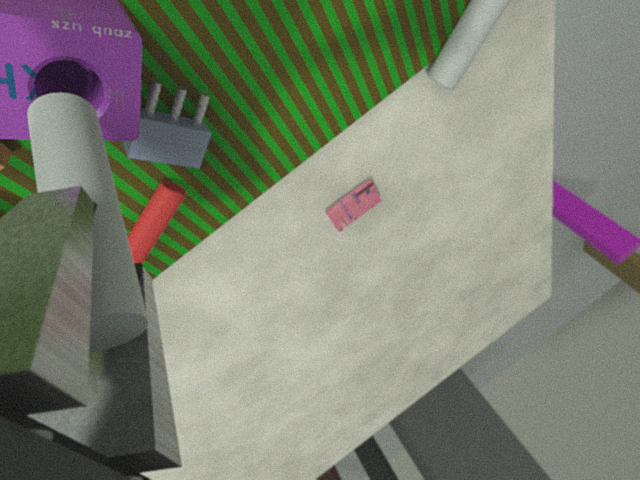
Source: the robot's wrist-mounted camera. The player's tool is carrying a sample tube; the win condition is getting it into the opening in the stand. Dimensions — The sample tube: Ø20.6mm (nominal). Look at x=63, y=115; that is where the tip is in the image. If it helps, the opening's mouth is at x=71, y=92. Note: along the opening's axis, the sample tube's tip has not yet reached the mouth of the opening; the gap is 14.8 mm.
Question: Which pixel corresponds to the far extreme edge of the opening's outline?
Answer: x=76, y=120

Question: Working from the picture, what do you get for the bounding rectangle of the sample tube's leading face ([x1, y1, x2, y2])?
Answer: [30, 93, 93, 135]

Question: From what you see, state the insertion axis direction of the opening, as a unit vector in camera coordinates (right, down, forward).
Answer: [-0.47, -0.62, 0.63]

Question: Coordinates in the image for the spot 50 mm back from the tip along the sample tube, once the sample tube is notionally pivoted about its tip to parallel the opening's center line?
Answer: x=79, y=199

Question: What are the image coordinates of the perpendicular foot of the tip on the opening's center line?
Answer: x=75, y=110

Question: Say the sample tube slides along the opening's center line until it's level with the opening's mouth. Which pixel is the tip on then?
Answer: x=60, y=97

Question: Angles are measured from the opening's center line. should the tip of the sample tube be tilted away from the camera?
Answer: yes

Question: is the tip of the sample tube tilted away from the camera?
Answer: no

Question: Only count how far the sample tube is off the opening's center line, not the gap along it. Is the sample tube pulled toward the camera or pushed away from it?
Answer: pushed

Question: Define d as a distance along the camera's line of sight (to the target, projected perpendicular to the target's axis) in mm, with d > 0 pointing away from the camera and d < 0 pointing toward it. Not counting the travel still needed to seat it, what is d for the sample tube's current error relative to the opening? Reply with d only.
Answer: 2
